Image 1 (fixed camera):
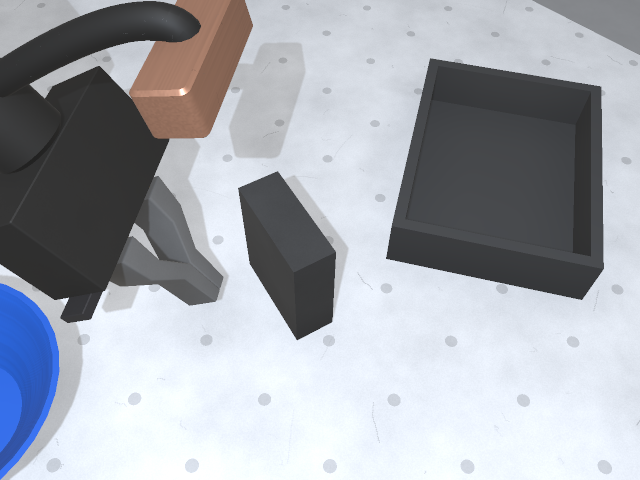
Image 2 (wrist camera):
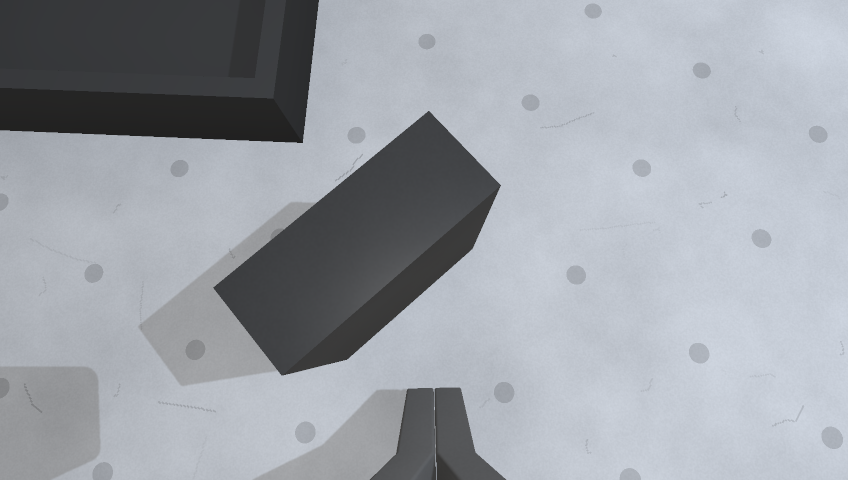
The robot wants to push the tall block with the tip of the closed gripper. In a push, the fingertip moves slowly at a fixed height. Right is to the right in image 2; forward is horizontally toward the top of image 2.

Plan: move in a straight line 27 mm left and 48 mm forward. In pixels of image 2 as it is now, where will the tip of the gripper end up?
(360, 277)

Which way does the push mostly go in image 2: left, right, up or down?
up

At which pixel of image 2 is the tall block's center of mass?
(378, 262)

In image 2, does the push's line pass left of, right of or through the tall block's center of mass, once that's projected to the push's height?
Left of it

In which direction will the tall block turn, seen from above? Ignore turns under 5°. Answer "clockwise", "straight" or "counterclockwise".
clockwise

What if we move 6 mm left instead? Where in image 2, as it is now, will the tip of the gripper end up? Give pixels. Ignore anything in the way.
(417, 415)

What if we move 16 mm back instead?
(434, 465)

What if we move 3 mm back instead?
(434, 425)
